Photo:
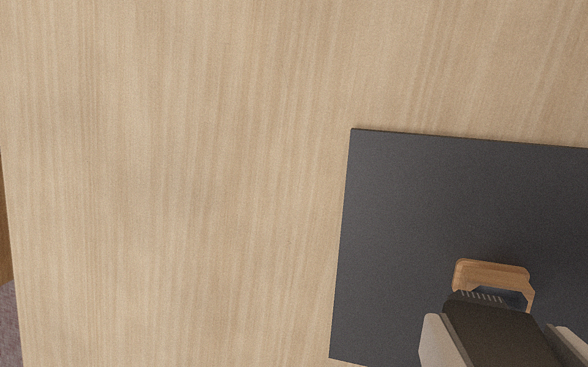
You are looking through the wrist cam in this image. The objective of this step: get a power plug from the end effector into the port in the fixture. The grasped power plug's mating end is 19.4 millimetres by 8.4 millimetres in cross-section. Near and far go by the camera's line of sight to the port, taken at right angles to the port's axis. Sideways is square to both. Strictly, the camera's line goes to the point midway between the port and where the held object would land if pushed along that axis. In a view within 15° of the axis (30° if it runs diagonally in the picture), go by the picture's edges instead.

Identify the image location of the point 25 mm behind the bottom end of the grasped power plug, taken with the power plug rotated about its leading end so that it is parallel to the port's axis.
[496, 354]
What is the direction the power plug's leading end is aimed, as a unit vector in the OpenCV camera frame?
[0.24, -0.27, 0.93]
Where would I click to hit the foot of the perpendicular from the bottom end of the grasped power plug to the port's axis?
[507, 317]
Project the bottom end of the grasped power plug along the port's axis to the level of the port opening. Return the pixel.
[470, 285]
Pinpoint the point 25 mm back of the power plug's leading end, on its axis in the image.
[496, 354]
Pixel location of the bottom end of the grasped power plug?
[477, 303]
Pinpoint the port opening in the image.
[498, 298]
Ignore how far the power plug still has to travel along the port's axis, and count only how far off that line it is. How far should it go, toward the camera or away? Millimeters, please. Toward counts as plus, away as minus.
-8.3 mm
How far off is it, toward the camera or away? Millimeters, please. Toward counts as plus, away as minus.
+8.3 mm
